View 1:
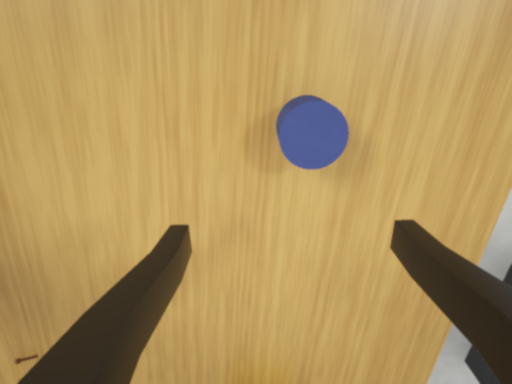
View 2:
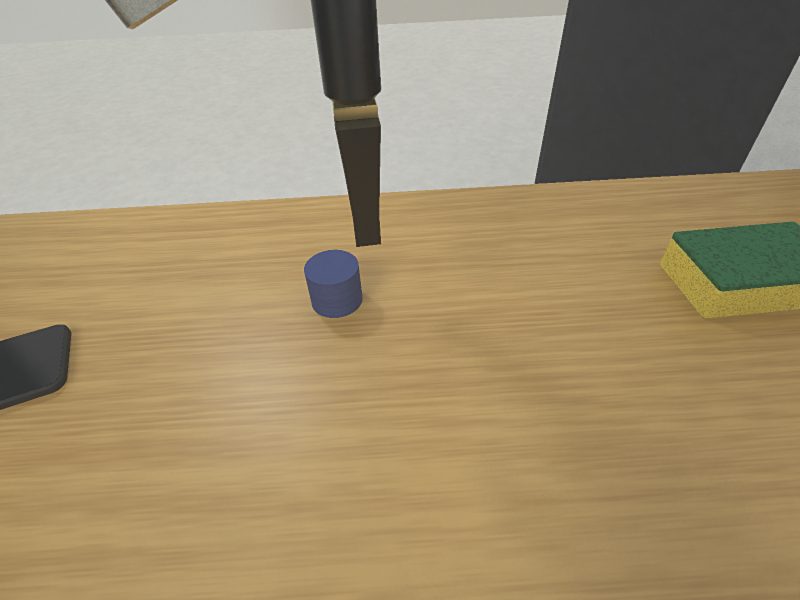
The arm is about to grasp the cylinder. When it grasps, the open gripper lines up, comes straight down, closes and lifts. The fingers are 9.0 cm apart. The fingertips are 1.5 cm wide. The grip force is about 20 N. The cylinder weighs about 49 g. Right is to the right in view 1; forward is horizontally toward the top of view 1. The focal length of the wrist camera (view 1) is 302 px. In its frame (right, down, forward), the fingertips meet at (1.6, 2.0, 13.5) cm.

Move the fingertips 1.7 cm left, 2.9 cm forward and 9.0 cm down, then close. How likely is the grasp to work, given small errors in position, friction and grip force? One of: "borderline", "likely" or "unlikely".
unlikely

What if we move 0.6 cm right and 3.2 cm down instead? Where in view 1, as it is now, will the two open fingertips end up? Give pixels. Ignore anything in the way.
(213, 207) and (379, 204)

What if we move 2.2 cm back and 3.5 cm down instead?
(206, 239) and (361, 235)

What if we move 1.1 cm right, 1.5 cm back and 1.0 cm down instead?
(218, 253) and (400, 250)
